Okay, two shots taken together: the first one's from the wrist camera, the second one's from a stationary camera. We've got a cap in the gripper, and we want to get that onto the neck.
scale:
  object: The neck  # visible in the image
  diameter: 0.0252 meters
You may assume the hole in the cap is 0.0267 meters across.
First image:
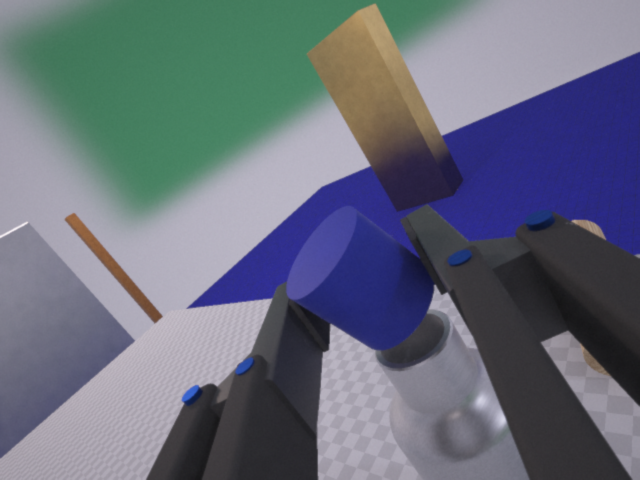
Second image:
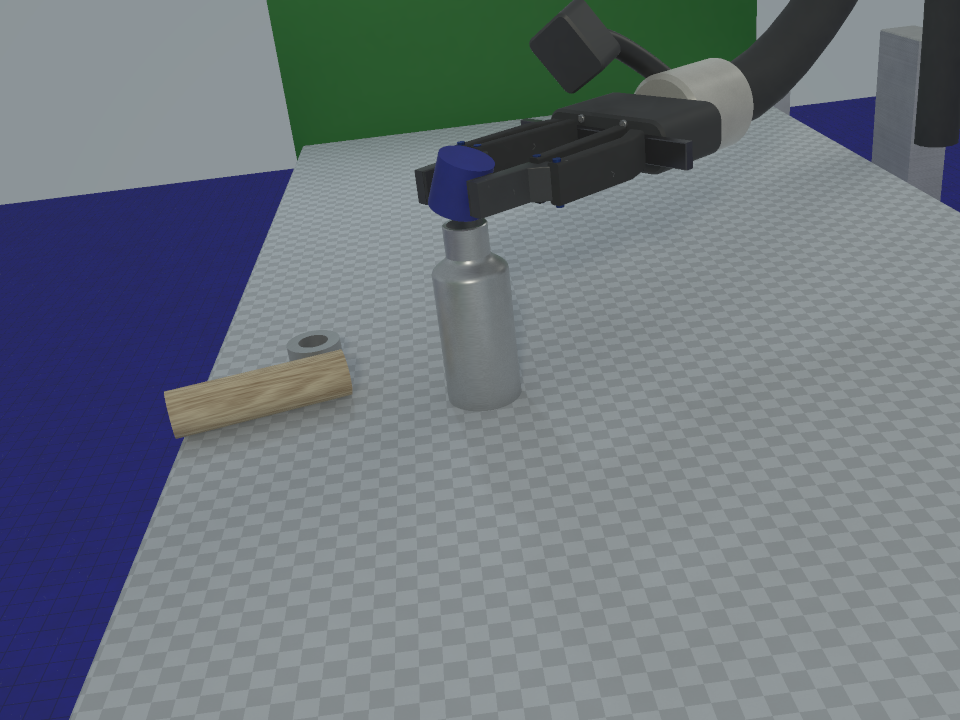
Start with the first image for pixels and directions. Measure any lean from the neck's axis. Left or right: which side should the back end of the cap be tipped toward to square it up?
Right

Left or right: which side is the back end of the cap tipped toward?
Left

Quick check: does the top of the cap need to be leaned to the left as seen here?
No.

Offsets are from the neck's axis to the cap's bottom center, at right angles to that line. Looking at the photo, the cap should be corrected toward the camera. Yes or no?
Yes

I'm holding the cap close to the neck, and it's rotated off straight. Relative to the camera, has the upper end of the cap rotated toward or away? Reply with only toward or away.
toward

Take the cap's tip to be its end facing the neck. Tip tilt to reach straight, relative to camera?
6° toward the camera.
